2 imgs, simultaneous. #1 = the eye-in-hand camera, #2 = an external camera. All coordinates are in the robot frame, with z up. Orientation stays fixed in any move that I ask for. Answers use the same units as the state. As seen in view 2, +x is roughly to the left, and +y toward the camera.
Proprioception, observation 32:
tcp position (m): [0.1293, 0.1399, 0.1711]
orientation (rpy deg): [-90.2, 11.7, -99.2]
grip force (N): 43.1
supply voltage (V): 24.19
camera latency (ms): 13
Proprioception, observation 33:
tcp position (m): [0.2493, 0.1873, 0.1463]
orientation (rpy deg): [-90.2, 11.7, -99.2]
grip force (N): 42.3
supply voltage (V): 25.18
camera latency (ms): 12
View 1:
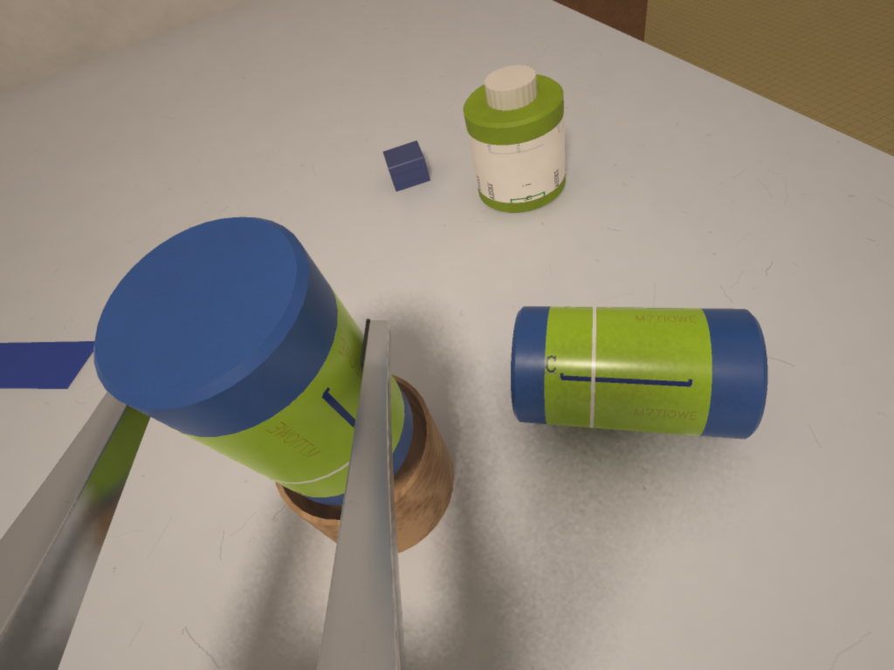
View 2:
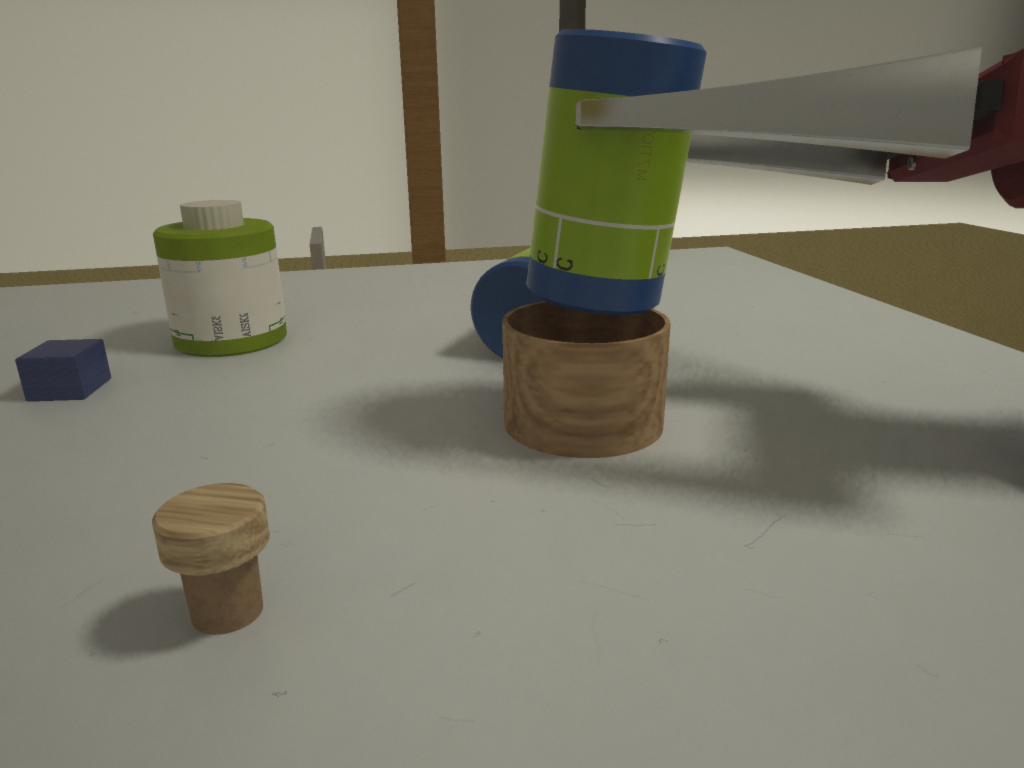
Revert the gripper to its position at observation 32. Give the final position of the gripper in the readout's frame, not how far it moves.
[0.1293, 0.1399, 0.1711]
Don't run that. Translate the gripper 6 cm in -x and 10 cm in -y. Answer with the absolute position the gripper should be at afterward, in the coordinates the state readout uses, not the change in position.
[0.1893, 0.0873, 0.1463]
